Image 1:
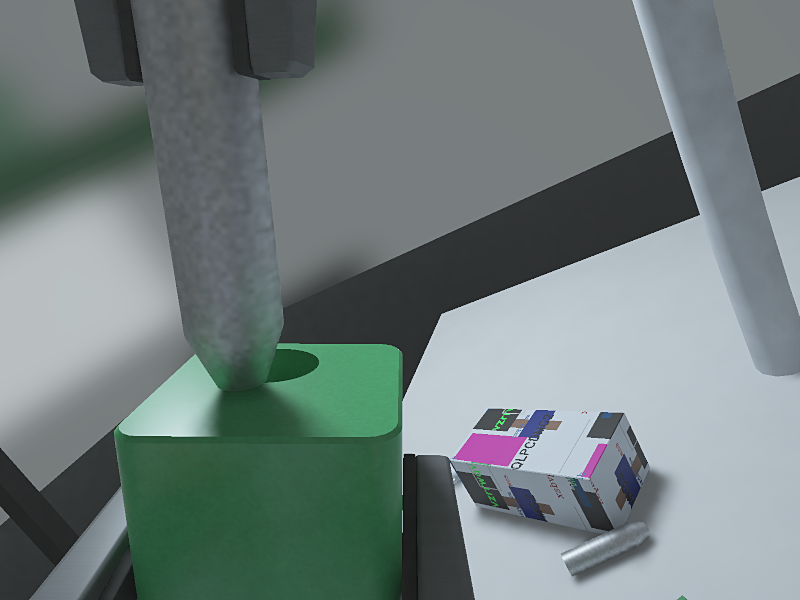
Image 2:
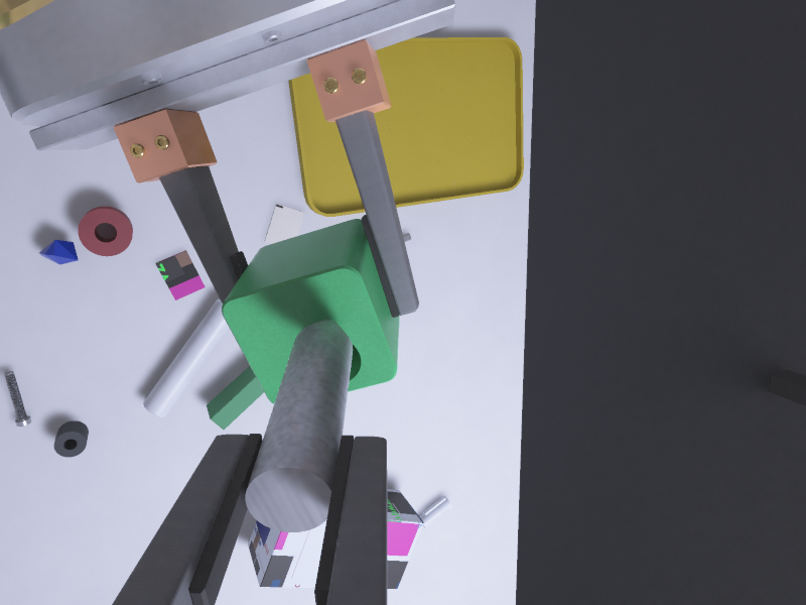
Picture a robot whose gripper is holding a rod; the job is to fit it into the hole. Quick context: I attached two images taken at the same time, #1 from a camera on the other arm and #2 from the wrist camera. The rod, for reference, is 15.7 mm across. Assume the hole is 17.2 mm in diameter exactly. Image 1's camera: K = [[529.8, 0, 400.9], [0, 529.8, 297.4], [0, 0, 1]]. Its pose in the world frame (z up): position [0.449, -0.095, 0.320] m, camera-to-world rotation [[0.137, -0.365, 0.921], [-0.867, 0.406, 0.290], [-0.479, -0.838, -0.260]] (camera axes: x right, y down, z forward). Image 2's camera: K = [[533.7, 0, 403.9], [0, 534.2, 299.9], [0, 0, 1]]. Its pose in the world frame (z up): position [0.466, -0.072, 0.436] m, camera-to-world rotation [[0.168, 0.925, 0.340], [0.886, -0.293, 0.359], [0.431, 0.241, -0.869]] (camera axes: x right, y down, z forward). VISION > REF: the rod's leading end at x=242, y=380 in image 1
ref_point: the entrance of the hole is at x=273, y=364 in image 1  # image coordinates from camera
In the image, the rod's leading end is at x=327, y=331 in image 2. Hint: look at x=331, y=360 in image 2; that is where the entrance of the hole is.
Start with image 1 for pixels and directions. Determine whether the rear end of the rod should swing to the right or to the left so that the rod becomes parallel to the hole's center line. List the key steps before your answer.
Leading end at x=242, y=380
50 mm back along its center line: x=199, y=59
If it were straight, that would be at x=217, y=60
The difference has a component of 18.2 px to the left
At about 7.34 px/mm, that's 18.2 / 7.34 = 2.5 mm
Its rear end leans asin(2.5 / 50) = 3° that way, so its leading end points to the right
Answer: right
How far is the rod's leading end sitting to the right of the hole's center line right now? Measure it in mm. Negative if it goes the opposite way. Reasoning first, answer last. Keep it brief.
Leading end at x=242, y=380, hole at x=273, y=364
Gap along the axis ≈ 1.1 mm
Pushed straight in, it lands at x=242, y=386
Its miss has a component of 31.6 px to the left
Scale that way ≈ 5.82 px/mm
Offset = 31.6 / 5.82 = 5.4 mm
Answer: -5.4
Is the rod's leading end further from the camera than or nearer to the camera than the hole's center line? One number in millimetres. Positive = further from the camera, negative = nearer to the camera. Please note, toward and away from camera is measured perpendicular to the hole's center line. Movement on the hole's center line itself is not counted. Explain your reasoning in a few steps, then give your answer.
Image 1: leading end at x=242, y=380, hole at x=273, y=364
Image 2: leading end at x=327, y=331, hole at x=331, y=360
Let g be the gap along the axis, d the offset away from image 1's camera, and s the offset to the right in image 1
s ≈ -5.4 mm
In image 1 it looks -2.3 mm out along the axis: 0.93 g + 0.36 d + 0.01 s = -2.3
In image 2 it looks -3.2 mm across the axis (right is positive): 0.75 d - 0.66 s = -3.2
Solving: g = 1.1 mm, d = -9.0 mm
Answer: -9.0
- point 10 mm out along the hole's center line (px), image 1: x=270, y=313
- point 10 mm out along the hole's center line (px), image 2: x=327, y=381
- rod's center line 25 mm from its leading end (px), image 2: x=315, y=382
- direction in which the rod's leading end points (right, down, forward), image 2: [-0.02, -0.44, 0.90]
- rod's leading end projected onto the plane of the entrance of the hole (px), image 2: x=327, y=329
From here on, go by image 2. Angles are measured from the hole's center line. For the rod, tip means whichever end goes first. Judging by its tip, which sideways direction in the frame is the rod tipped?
Left
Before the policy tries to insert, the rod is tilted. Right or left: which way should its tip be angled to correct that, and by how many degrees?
Right, 2 degrees
